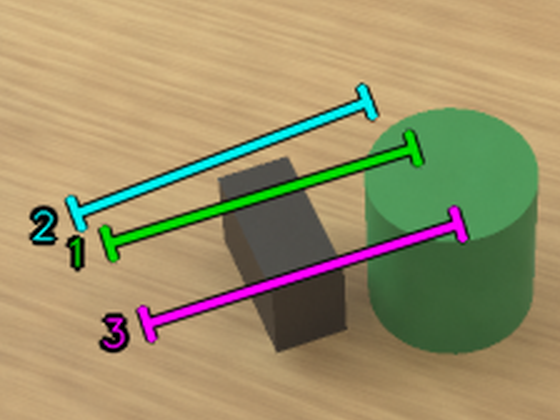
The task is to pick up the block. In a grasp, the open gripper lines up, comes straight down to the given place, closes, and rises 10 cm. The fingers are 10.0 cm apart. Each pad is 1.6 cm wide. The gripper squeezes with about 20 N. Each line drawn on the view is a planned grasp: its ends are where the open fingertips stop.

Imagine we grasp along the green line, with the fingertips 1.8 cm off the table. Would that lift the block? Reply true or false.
true
